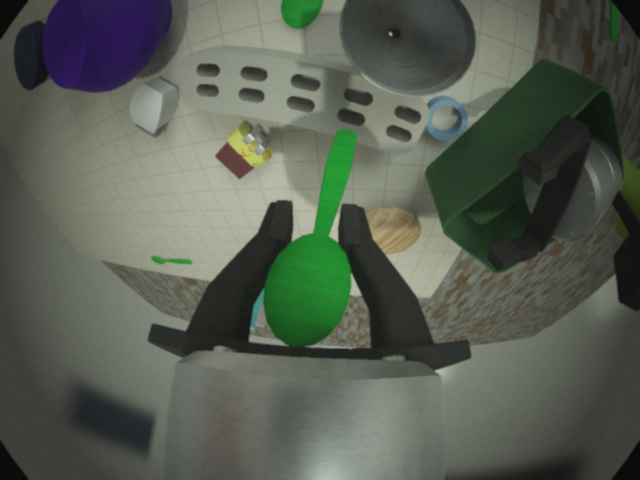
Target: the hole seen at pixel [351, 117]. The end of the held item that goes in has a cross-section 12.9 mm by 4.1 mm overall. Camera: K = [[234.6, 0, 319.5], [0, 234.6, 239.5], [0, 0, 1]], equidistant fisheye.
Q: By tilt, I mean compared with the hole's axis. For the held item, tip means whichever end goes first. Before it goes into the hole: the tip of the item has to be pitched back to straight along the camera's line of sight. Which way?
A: Away from the lens

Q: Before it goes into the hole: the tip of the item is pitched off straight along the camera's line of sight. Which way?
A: Toward the lens

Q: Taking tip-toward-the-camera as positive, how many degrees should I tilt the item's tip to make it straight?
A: -3.3 degrees

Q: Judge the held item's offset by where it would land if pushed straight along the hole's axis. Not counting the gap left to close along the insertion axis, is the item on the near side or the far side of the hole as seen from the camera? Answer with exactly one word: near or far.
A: far

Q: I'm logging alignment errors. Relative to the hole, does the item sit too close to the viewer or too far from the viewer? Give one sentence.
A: It sits too far from the viewer.

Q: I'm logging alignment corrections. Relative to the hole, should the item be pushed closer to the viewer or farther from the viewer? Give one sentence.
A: It should be pushed closer to the viewer.

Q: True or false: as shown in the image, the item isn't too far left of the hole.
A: False

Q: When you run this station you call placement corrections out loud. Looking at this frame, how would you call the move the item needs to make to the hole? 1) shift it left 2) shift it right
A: 2

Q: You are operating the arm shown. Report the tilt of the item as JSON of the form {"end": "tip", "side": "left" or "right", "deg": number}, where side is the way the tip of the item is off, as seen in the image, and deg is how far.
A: {"end": "tip", "side": "right", "deg": 4.6}

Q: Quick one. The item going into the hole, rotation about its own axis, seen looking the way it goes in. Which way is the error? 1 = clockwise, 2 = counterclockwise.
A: 2
